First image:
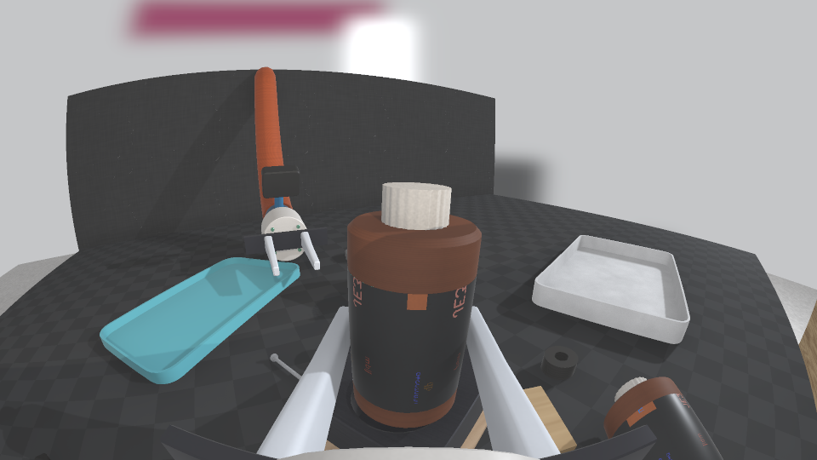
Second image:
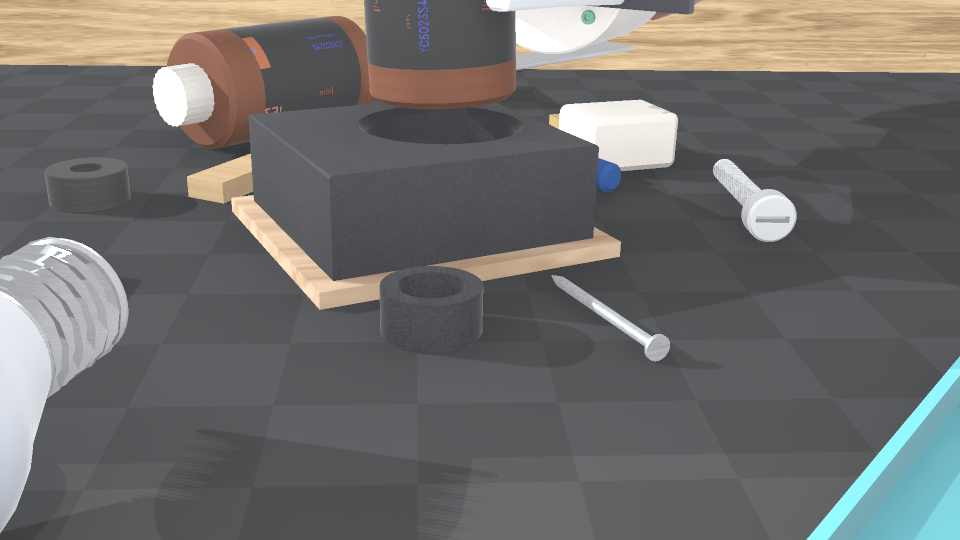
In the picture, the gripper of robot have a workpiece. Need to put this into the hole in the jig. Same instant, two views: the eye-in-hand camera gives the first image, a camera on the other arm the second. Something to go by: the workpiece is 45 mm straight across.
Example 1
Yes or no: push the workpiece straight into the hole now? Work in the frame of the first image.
No. Swing the workpiece's back end 3° left, pivoting on its lower end. Shift the workpiece 3 mm left and 6 mm to the far side. Then guide it straight in.
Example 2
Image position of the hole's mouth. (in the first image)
[398, 392]
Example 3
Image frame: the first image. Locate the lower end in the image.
[404, 392]
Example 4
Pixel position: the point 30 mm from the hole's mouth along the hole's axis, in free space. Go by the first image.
[397, 344]
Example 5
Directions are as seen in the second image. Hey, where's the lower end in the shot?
[443, 96]
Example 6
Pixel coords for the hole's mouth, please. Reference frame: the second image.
[440, 123]
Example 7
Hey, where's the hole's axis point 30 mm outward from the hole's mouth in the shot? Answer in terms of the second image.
[441, 22]
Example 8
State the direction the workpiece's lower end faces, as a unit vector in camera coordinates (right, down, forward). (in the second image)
[0.02, 0.94, 0.35]
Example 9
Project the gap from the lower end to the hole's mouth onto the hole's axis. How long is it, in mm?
7 mm
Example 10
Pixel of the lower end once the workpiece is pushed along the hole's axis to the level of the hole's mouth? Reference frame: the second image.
[443, 118]
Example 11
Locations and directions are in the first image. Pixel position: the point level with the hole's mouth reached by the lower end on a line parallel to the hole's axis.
[404, 402]
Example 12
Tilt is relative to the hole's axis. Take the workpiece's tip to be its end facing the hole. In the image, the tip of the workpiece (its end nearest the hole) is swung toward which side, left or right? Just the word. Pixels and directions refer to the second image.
right
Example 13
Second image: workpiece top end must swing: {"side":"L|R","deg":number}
{"side":"R","deg":2}
